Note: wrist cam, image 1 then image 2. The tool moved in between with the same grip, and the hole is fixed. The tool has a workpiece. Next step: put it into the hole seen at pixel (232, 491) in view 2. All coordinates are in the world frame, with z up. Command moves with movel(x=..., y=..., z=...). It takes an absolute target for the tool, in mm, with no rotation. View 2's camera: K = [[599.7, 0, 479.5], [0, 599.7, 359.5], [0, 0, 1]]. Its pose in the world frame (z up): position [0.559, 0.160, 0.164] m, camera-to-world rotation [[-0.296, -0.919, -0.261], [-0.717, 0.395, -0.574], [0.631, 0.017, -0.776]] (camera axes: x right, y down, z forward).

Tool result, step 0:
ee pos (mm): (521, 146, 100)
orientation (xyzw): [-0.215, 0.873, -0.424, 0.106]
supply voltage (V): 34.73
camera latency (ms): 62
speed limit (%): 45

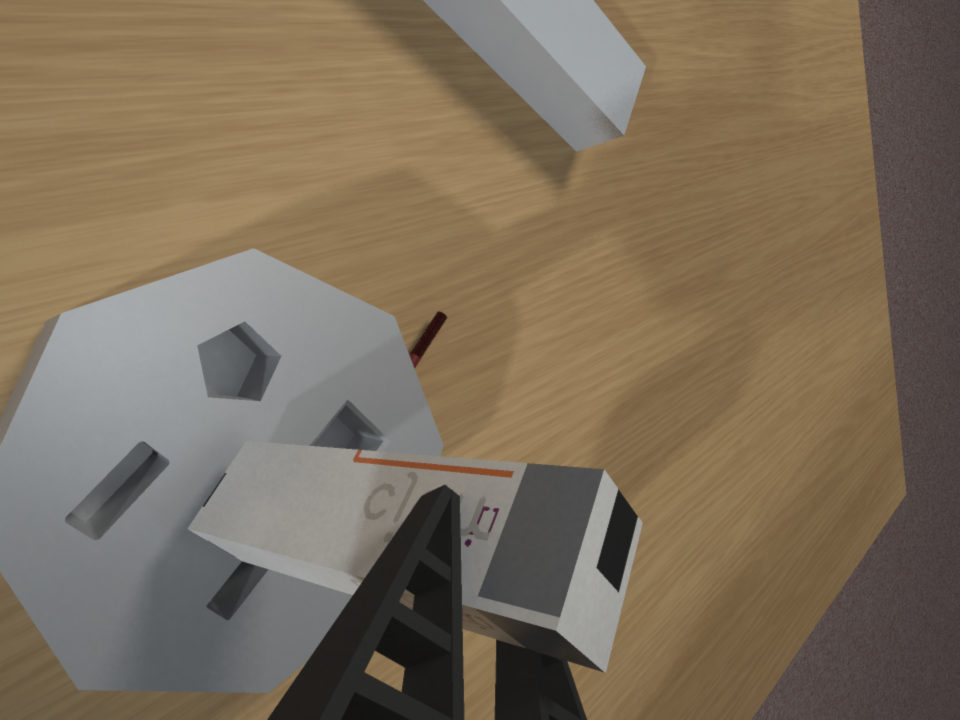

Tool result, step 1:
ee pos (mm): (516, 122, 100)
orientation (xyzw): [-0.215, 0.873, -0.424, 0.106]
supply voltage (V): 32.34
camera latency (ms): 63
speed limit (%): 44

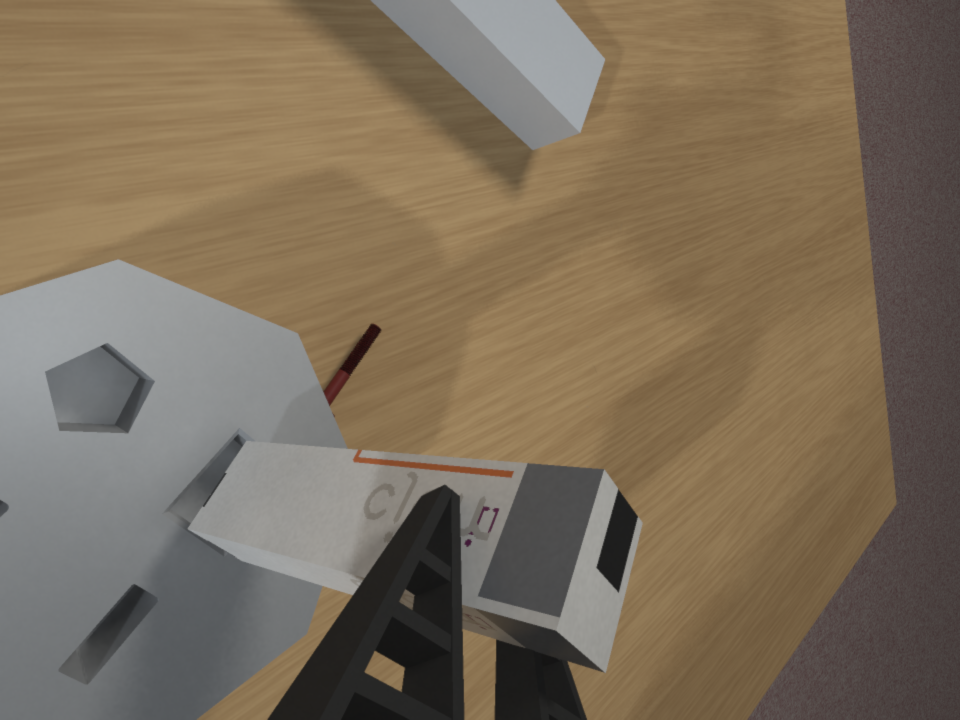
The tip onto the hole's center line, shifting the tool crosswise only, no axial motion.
movel(x=516, y=122, z=100)
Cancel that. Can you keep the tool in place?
movel(x=516, y=122, z=100)
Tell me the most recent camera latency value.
63 ms
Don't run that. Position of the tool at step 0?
(521, 146, 100)
